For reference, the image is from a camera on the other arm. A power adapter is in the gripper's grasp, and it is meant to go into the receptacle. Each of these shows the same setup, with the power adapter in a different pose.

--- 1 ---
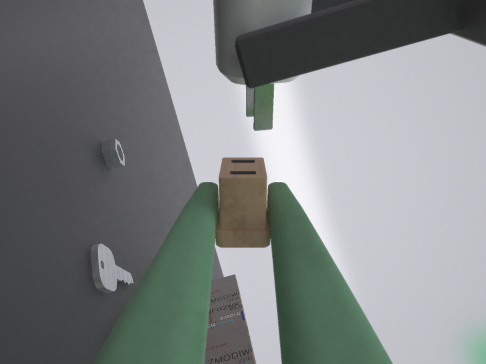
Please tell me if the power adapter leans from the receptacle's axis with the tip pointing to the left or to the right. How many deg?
0 degrees
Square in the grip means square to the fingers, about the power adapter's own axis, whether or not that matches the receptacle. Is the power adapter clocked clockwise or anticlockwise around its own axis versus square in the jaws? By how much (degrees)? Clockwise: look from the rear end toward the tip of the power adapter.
anticlockwise, 11 degrees
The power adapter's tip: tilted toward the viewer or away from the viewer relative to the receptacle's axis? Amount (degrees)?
away, 12 degrees
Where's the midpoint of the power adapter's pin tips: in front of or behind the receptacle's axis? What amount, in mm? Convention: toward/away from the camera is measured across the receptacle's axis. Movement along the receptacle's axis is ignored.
behind, 11 mm
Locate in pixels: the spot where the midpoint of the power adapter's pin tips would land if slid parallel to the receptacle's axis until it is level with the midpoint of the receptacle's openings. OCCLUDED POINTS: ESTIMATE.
(258, 158)

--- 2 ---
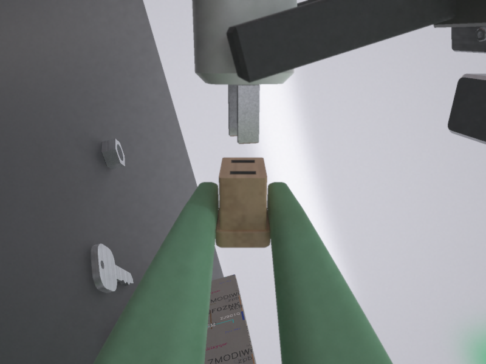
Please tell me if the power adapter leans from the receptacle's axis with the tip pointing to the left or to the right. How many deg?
0 degrees
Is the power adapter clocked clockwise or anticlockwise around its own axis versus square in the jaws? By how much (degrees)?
anticlockwise, 1 degree
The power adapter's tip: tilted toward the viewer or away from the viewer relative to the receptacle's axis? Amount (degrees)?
toward, 2 degrees
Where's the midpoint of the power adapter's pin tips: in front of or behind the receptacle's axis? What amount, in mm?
in front, 6 mm
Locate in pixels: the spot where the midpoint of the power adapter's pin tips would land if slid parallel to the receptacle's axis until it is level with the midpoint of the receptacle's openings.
(243, 172)

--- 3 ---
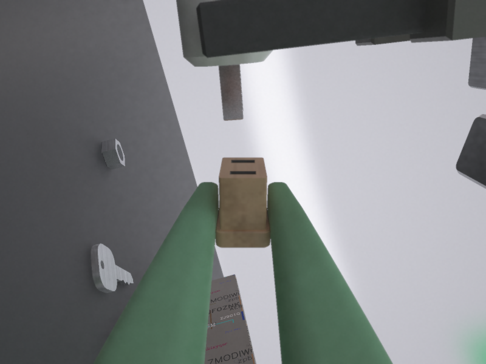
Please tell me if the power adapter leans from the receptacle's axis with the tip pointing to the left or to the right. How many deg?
right, 4 degrees
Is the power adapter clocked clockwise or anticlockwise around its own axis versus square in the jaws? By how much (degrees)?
0 degrees
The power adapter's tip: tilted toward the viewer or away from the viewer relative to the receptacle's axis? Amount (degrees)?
away, 2 degrees
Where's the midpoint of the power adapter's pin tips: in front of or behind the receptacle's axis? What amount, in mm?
behind, 4 mm
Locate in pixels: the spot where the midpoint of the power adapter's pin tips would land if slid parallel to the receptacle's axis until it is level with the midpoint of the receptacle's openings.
(234, 163)

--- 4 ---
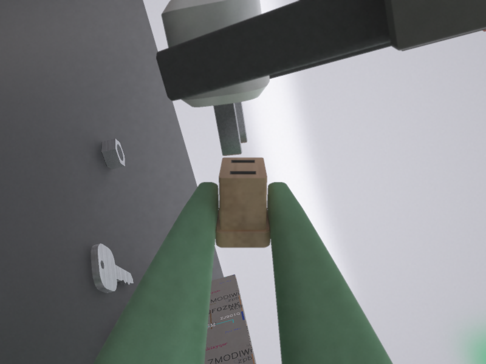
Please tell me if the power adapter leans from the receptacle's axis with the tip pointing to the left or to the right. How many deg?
right, 9 degrees
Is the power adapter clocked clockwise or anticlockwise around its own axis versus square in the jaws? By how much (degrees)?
anticlockwise, 14 degrees
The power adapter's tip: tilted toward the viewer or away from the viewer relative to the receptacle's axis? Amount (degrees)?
away, 2 degrees
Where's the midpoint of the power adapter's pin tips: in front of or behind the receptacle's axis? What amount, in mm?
behind, 1 mm
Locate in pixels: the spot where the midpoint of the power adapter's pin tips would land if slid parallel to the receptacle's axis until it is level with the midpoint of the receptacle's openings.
(235, 165)
